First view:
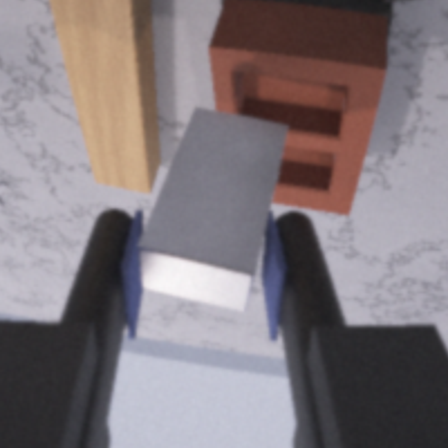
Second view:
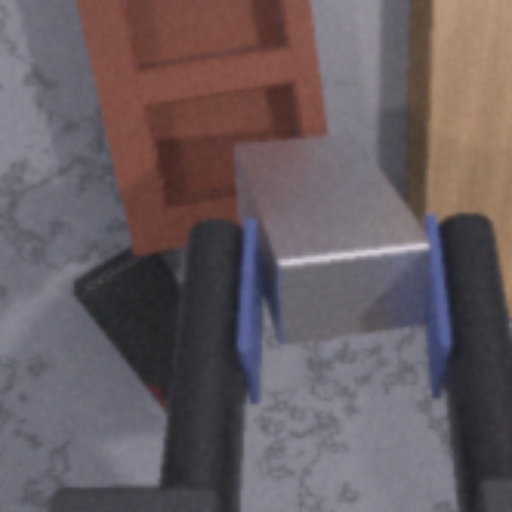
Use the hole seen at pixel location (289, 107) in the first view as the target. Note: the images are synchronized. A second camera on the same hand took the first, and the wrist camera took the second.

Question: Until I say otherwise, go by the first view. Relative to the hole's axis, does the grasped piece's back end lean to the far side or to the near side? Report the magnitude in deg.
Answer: Near side, 10°
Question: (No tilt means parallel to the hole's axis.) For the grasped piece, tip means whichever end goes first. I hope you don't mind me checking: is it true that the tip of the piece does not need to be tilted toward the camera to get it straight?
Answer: No
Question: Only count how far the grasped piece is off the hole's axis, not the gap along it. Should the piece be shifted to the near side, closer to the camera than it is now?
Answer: No
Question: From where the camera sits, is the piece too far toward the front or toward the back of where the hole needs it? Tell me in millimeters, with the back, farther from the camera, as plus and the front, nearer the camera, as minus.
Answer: -2.4 mm
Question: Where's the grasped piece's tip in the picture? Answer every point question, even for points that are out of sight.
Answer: (239, 136)
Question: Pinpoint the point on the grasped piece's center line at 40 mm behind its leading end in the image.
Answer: (203, 251)
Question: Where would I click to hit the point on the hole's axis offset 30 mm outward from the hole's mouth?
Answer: (272, 190)
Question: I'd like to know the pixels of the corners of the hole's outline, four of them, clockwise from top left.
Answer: (233, 73), (347, 88), (339, 139), (237, 124)
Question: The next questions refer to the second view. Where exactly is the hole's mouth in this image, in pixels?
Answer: (230, 147)
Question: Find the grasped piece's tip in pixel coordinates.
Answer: (295, 173)
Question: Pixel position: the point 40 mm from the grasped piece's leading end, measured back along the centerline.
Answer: (343, 269)
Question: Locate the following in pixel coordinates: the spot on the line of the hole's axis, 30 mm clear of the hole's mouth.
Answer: (245, 180)
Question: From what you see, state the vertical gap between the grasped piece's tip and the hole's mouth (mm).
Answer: 16.7 mm
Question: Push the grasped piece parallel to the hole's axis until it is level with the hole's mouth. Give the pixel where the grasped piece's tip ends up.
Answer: (282, 155)
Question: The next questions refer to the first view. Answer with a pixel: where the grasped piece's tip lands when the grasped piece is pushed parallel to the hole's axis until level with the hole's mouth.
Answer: (250, 93)
